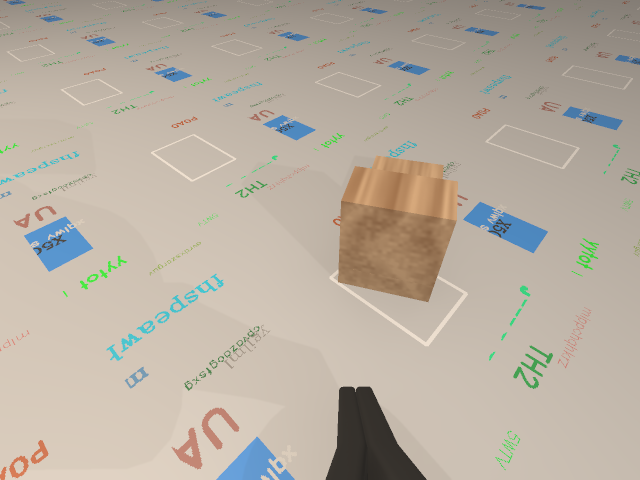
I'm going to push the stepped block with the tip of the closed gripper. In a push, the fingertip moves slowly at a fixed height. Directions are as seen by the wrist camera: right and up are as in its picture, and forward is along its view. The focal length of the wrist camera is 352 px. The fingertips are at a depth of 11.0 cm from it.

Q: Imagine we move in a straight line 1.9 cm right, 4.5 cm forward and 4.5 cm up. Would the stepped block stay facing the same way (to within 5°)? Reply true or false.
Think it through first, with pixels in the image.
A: The push goes from (355, 409) to (388, 258).
In the image, it goes mostly up.
The center of mass is at (396, 220). Projected to the push's height, it's at (394, 229).
The push's line passes through the center of mass.
Pushing up, through the center of mass, slides it with almost no turn.
Answer: true
